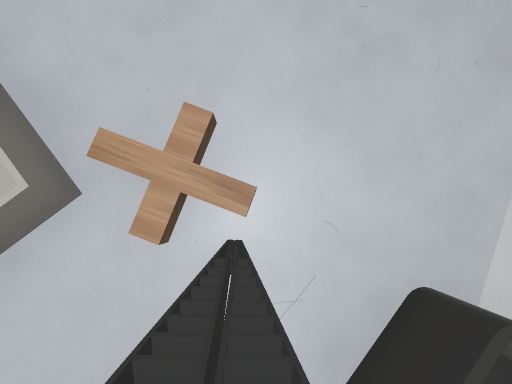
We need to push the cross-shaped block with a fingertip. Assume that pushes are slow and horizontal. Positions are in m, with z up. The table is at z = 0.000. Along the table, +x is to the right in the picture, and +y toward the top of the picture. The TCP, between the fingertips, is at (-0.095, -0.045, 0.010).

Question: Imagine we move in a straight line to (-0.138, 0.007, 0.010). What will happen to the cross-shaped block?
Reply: It slides along with almost no turn.

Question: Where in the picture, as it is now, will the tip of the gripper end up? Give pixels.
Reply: (169, 166)

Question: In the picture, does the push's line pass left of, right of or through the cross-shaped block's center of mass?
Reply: Through it
